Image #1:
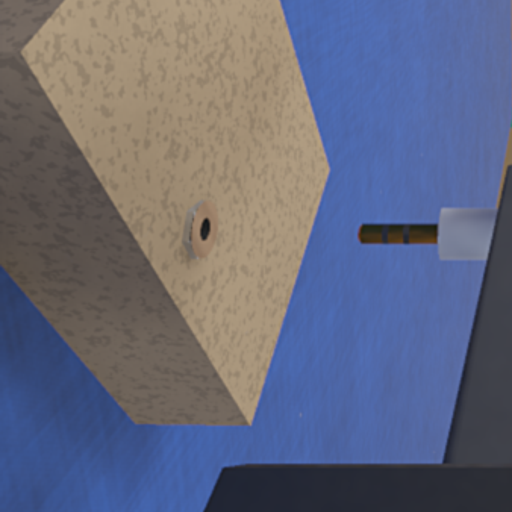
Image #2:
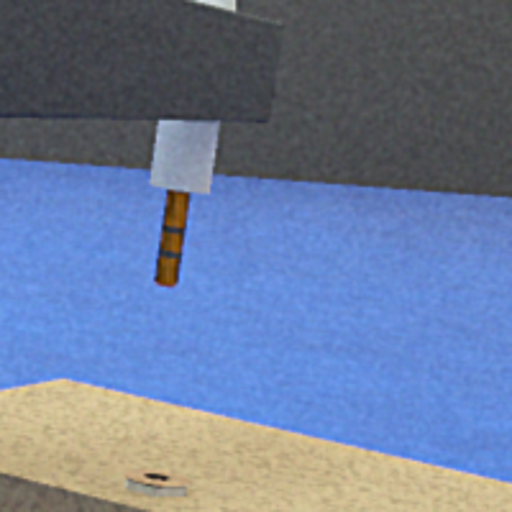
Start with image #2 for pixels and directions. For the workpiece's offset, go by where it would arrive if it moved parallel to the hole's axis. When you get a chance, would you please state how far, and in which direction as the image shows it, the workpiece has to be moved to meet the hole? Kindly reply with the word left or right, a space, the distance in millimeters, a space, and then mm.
right 2 mm
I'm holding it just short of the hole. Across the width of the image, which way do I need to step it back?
To the right.
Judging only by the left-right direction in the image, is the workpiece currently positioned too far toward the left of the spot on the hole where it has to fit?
Yes
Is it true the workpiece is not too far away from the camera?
Yes
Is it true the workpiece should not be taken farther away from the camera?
No
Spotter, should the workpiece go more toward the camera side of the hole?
No
